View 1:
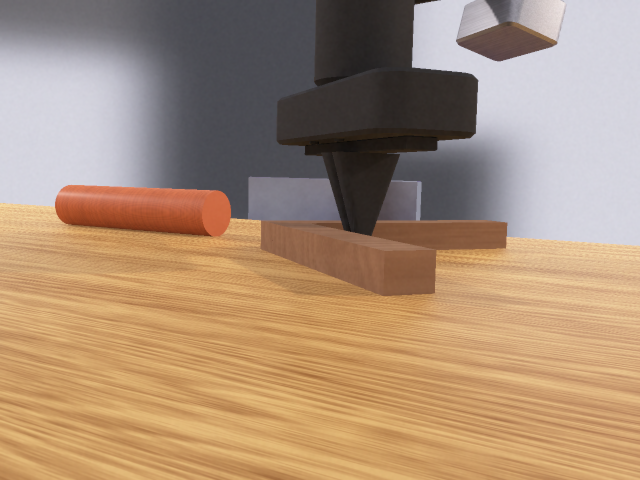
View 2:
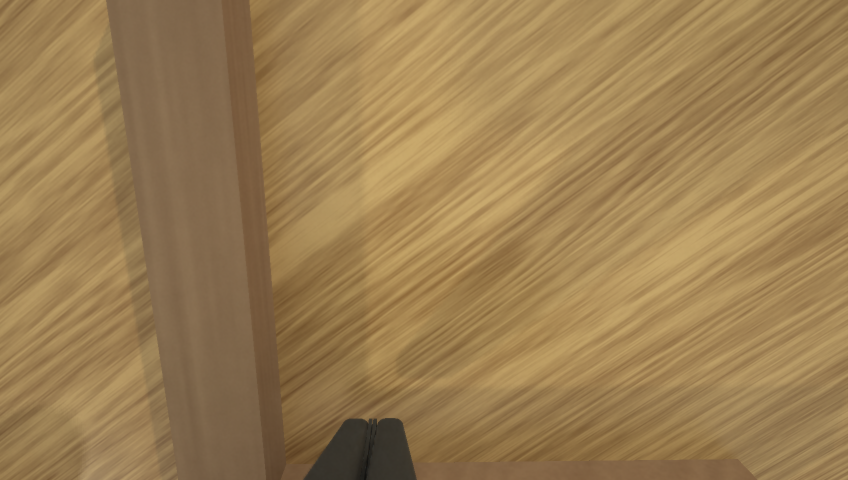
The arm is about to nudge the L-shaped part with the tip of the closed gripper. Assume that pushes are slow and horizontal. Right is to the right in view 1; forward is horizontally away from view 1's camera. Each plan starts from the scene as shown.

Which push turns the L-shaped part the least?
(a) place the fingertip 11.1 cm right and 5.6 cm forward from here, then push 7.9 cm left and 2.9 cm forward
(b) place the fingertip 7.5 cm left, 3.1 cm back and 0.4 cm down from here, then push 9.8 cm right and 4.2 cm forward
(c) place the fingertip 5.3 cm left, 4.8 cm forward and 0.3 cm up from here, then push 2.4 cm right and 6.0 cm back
(b)

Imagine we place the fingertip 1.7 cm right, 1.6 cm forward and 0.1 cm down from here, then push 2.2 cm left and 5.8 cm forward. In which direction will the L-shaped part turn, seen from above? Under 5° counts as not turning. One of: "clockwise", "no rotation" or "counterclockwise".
counterclockwise

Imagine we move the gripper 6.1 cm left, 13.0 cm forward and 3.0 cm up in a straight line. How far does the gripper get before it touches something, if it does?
About 1.8 cm

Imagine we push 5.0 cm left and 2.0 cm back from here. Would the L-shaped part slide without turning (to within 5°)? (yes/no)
yes

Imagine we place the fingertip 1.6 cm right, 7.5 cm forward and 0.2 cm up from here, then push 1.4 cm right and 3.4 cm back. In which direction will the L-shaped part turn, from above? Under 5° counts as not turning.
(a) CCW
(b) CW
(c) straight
b

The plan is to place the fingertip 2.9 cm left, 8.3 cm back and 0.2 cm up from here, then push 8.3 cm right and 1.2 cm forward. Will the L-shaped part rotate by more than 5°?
Yes

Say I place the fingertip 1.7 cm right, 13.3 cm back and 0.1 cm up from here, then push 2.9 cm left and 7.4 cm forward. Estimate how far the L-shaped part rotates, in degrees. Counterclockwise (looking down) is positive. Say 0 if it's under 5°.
-11

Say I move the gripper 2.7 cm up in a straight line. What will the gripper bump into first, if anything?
Nothing

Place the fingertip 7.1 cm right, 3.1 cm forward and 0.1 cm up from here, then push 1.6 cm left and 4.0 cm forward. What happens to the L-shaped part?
It slides, and turns counterclockwise by about 15° (seen from above).

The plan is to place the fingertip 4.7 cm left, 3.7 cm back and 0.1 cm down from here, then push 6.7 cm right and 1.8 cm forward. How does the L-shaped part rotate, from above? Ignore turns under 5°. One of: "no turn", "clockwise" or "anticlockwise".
anticlockwise

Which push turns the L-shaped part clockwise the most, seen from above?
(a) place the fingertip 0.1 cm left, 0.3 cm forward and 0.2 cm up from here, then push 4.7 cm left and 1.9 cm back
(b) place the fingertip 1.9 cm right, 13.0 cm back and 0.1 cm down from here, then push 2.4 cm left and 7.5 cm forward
(b)
